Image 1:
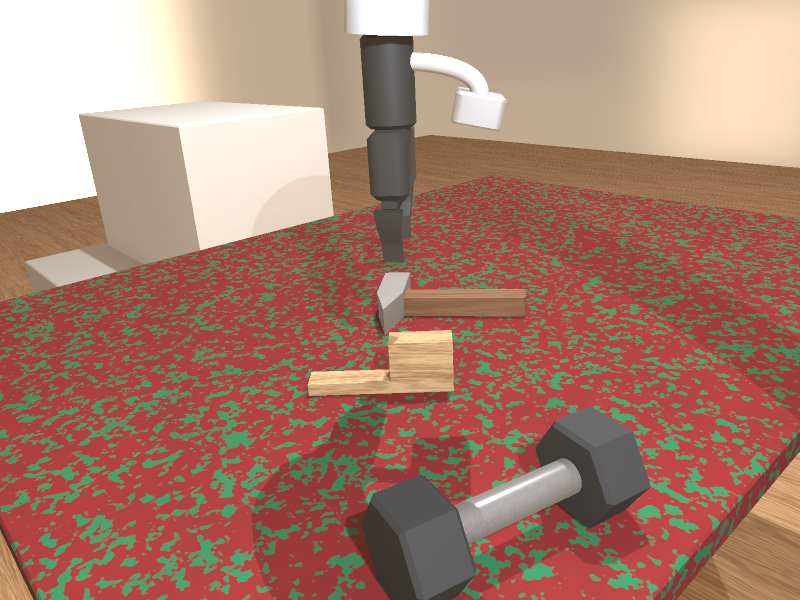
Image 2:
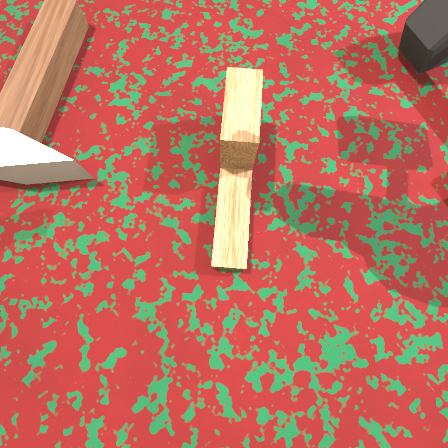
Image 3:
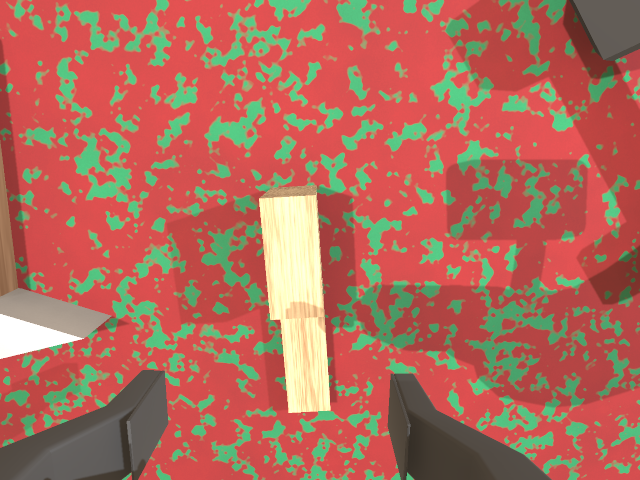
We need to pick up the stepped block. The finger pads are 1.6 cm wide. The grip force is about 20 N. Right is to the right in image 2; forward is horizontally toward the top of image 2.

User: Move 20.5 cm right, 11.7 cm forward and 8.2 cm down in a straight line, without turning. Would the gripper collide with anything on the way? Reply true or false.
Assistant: true
